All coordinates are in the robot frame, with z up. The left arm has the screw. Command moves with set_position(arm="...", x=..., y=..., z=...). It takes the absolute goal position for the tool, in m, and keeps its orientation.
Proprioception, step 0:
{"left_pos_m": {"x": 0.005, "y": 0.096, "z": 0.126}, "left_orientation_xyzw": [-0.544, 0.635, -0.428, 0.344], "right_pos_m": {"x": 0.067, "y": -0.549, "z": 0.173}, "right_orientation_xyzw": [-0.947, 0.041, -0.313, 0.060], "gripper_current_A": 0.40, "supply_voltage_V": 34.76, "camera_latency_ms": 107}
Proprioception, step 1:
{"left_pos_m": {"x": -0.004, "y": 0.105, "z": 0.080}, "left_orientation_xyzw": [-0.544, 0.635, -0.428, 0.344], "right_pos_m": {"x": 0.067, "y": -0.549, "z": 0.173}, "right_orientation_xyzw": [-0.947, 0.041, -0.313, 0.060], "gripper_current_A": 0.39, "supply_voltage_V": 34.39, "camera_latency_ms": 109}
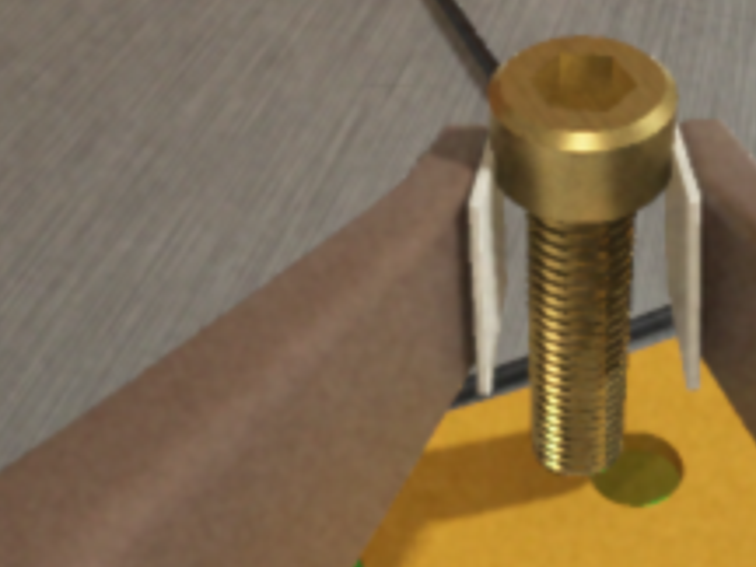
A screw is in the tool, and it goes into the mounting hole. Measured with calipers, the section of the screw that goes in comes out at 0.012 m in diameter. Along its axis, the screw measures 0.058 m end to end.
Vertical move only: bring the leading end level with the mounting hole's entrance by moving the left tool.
set_position(arm="left", x=-0.004, y=0.105, z=0.078)

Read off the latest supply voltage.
34.39 V

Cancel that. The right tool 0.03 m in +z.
set_position(arm="right", x=0.067, y=-0.549, z=0.203)
